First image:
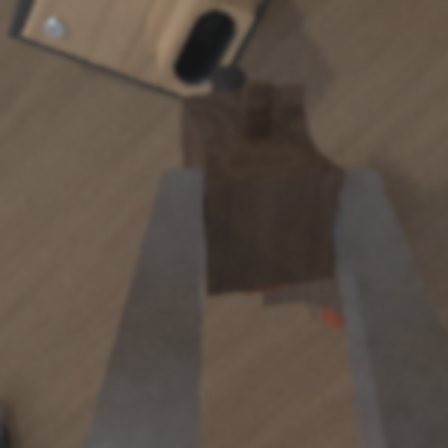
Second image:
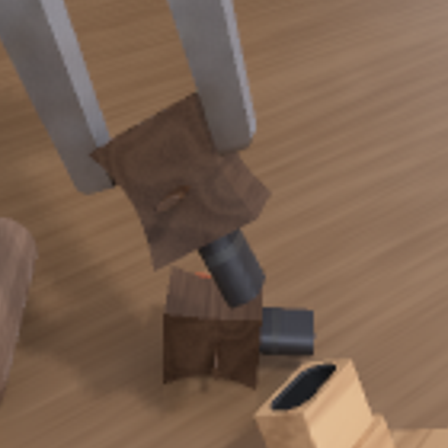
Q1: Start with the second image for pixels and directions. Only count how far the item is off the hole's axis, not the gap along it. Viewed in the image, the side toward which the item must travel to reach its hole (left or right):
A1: Right
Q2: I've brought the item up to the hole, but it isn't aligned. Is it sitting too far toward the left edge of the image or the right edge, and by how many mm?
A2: The left edge, 3 mm
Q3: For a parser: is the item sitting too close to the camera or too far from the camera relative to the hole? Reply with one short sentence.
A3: It is too close to the camera.
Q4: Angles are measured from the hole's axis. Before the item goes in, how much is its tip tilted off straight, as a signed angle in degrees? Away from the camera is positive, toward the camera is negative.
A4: -5°
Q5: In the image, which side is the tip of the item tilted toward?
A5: Right
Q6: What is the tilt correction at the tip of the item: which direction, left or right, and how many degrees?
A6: Left, 7°
